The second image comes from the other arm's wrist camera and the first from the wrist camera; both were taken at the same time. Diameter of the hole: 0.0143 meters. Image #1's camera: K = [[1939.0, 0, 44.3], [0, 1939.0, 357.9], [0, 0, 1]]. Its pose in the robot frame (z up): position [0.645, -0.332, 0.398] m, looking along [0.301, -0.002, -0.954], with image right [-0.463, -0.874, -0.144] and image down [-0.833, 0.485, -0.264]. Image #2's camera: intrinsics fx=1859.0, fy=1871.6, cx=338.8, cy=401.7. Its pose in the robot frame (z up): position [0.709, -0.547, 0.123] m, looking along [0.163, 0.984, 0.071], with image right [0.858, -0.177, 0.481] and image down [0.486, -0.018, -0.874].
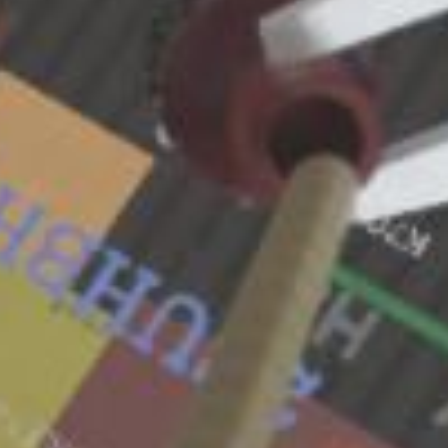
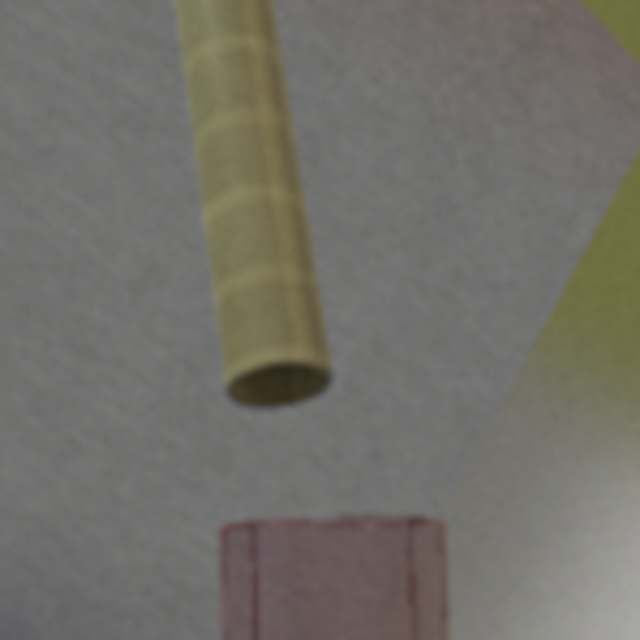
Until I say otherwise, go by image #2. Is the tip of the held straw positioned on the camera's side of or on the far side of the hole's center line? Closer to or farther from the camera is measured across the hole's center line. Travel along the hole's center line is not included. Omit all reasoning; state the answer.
far side
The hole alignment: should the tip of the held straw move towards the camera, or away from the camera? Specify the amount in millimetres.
towards, 1.8 mm
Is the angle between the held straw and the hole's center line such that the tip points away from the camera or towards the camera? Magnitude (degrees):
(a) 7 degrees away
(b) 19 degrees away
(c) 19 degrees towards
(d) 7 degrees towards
c
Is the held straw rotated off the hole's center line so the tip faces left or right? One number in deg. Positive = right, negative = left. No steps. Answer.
+7
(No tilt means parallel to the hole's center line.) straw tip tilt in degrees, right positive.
7
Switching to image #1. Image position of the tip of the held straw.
[324, 187]
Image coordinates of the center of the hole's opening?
[316, 143]
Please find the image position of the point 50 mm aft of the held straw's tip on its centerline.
[264, 335]
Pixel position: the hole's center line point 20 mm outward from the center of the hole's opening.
[334, 162]
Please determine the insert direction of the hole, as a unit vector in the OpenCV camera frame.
[0.01, -0.24, 0.97]
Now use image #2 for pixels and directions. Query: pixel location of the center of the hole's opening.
[331, 522]
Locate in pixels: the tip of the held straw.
[279, 385]
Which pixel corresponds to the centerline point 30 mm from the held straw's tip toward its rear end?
[239, 107]
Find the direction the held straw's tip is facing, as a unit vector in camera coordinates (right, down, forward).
[0.15, 0.90, -0.41]
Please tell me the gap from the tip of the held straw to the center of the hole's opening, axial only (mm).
12.6 mm
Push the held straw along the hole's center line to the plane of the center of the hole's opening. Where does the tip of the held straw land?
[282, 525]
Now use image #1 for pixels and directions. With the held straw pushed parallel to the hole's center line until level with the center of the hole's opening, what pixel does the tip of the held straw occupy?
[313, 174]
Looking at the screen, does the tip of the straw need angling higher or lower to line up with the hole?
Lower
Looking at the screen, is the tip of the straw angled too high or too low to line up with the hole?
Too high
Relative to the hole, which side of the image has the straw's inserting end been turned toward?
Right
